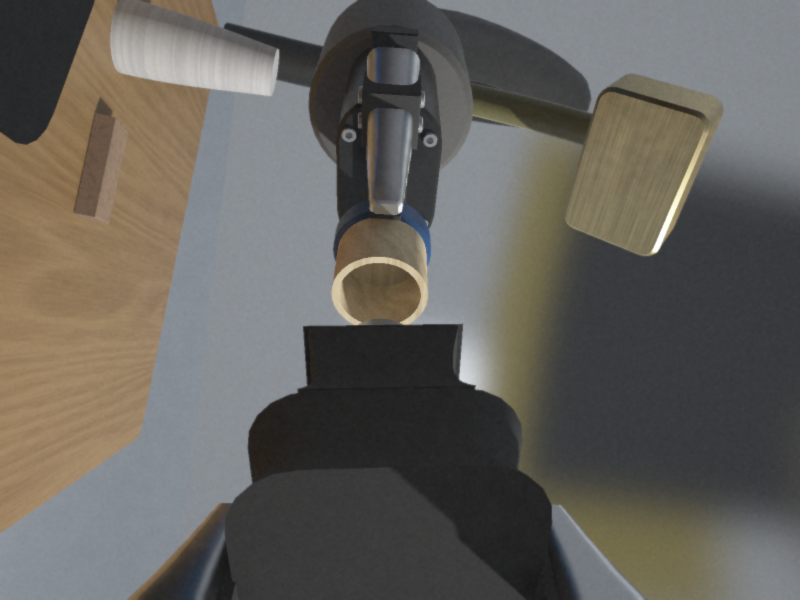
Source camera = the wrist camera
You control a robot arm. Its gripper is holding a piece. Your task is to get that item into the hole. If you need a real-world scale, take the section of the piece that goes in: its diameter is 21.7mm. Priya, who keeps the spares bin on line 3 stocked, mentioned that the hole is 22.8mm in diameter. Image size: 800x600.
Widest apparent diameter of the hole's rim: 82 px
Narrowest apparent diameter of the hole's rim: 63 px
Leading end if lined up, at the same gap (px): (377, 344)
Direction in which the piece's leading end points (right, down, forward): [-0.06, -0.45, 0.89]

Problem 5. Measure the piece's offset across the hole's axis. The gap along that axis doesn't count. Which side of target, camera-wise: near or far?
Far.

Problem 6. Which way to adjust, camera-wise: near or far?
Near.
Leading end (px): (380, 354)
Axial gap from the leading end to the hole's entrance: 19 mm
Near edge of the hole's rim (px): (381, 262)
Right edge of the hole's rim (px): (420, 297)
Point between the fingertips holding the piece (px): (391, 516)
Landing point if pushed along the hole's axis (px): (382, 304)

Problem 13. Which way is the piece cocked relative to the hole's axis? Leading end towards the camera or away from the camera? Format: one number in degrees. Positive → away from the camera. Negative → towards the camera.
14

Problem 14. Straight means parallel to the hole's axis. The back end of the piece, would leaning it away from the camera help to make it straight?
Yes
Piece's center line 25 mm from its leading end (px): (382, 413)
